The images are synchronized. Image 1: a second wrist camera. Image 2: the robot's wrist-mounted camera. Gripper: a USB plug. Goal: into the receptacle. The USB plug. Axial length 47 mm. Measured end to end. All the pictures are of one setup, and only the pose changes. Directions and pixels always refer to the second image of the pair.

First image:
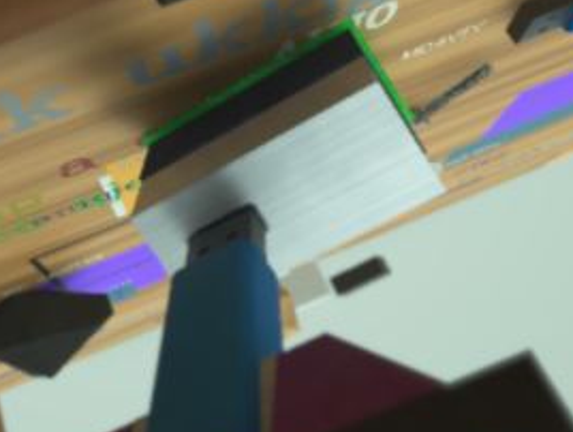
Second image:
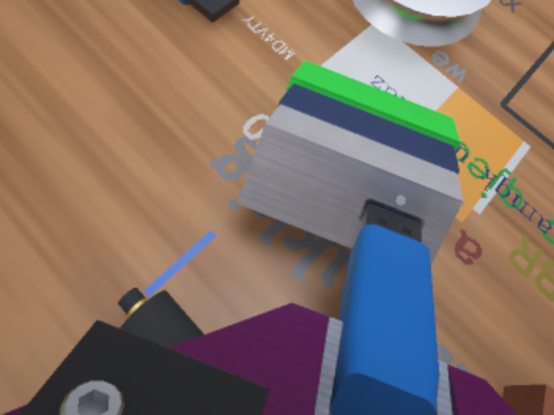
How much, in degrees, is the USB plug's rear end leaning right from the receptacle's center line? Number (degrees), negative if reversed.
0
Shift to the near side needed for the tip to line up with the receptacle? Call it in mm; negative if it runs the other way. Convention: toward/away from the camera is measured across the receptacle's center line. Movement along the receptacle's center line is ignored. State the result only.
0
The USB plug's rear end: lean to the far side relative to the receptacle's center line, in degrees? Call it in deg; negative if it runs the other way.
0

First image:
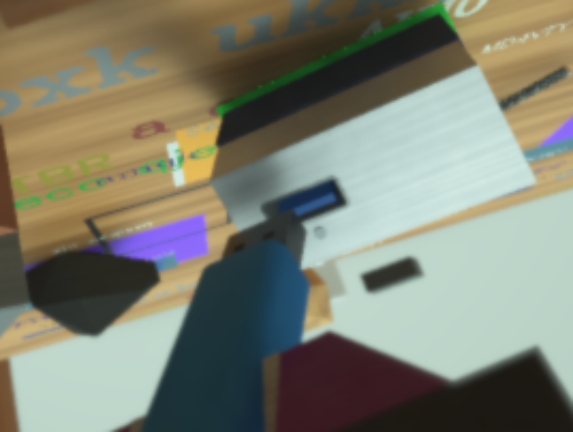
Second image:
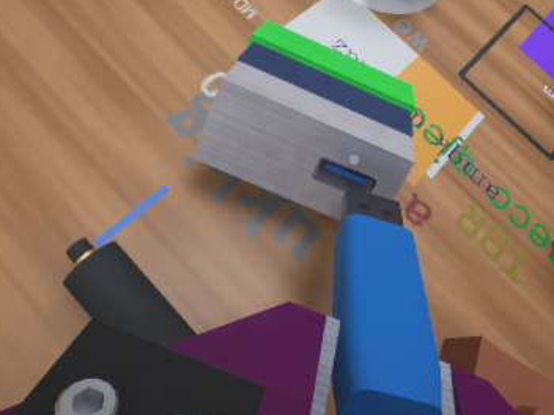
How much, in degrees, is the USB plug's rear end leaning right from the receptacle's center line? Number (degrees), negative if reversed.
4
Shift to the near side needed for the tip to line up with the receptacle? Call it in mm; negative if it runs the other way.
2
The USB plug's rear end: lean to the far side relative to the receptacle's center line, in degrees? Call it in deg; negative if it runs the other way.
4

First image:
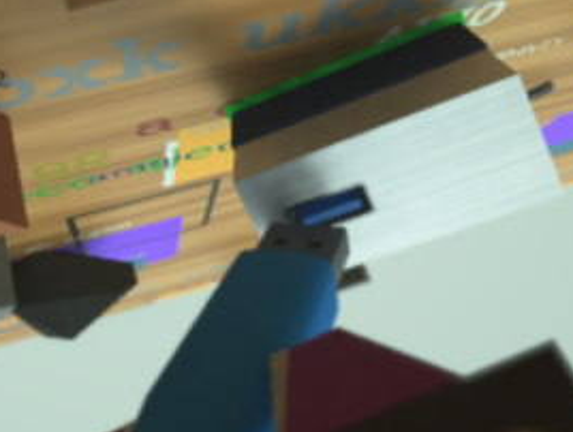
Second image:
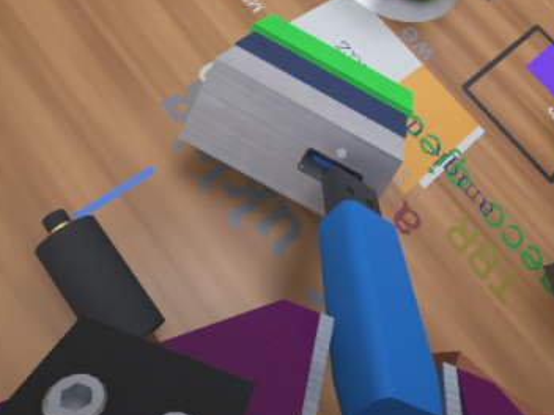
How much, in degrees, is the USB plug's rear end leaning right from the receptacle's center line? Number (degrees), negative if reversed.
17
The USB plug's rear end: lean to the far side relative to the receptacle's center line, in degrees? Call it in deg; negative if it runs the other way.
11

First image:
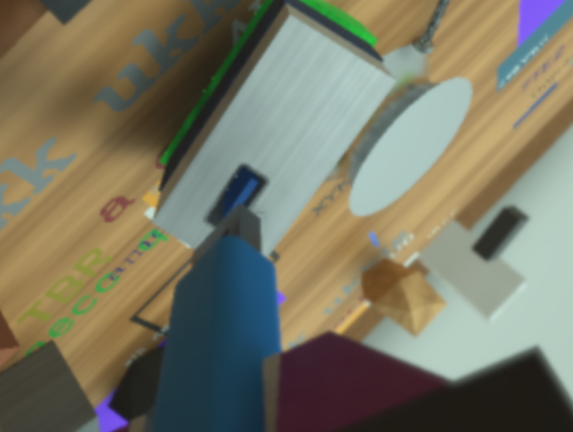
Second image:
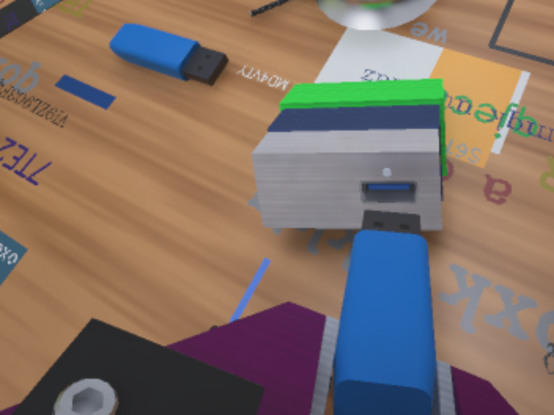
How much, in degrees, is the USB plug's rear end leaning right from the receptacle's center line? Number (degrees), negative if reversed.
3
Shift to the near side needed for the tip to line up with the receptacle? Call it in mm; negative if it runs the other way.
0
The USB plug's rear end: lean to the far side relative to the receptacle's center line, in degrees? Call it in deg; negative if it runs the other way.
-3

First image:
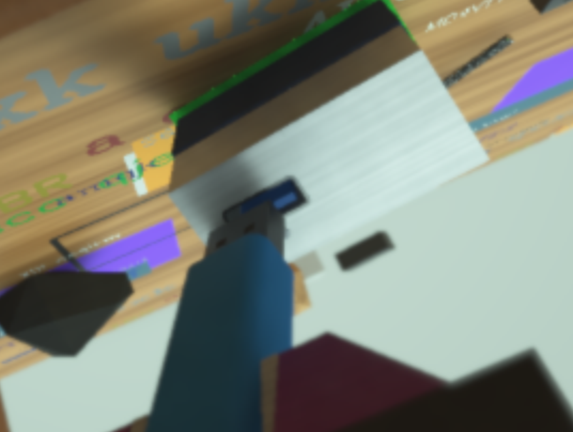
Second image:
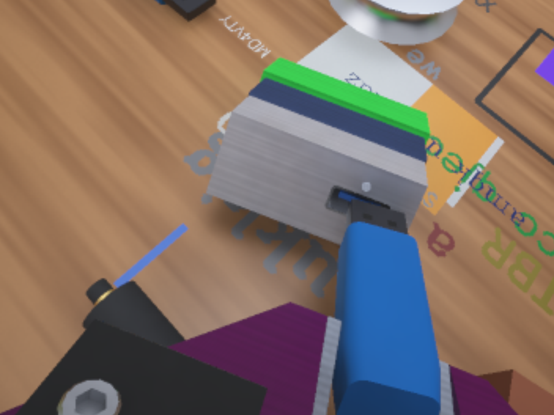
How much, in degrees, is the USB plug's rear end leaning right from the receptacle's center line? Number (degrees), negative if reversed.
5
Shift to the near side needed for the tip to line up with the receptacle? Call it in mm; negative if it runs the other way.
0
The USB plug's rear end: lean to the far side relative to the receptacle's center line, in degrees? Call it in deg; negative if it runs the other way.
3
